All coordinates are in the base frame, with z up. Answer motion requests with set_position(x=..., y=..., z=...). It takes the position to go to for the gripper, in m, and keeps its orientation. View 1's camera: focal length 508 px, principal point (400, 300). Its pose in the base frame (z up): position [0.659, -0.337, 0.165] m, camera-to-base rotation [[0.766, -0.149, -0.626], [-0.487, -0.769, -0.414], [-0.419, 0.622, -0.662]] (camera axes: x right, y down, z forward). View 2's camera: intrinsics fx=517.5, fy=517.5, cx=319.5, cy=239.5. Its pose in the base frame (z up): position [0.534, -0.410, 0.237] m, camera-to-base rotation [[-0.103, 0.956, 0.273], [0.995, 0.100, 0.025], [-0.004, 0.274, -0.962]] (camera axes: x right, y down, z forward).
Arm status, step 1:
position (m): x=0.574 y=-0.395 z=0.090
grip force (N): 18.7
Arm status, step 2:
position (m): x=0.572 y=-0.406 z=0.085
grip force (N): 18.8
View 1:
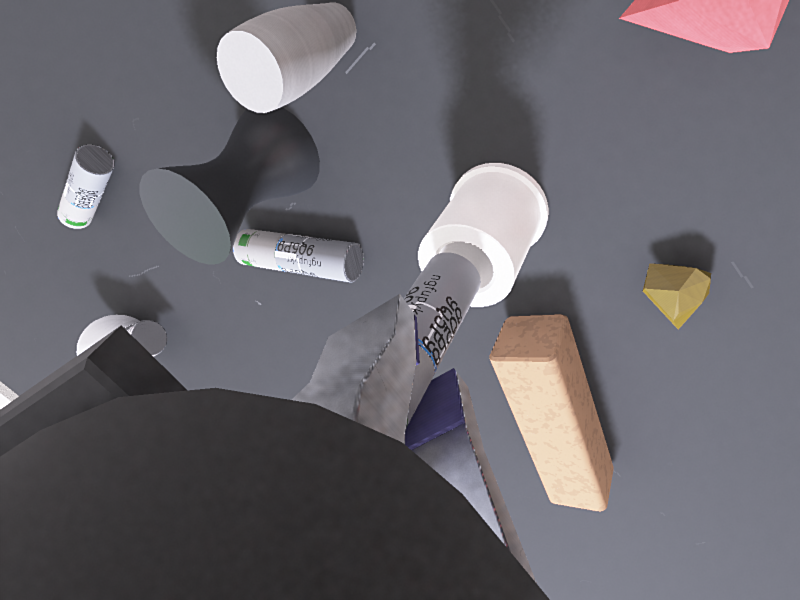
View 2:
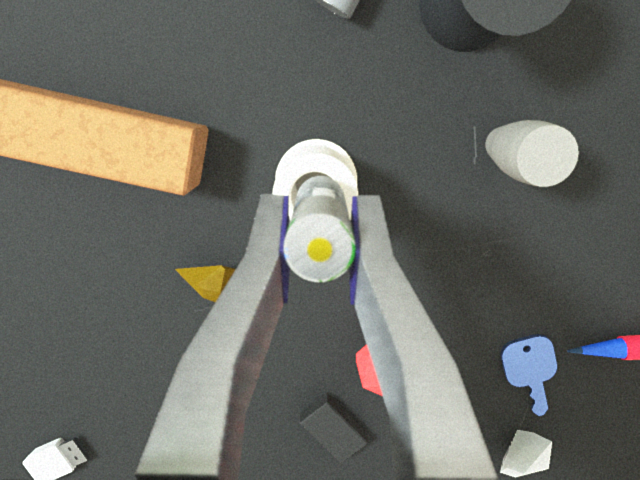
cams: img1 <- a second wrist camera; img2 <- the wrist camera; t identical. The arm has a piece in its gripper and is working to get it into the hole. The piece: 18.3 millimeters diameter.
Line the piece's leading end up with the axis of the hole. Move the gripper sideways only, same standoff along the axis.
set_position(x=0.572, y=-0.408, z=0.085)
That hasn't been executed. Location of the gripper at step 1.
x=0.574 y=-0.395 z=0.090
